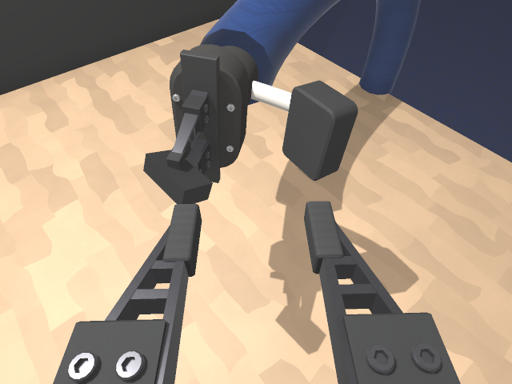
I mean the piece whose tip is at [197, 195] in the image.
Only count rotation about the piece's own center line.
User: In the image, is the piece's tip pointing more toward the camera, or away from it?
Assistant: toward
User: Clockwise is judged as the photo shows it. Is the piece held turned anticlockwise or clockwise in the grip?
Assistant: clockwise
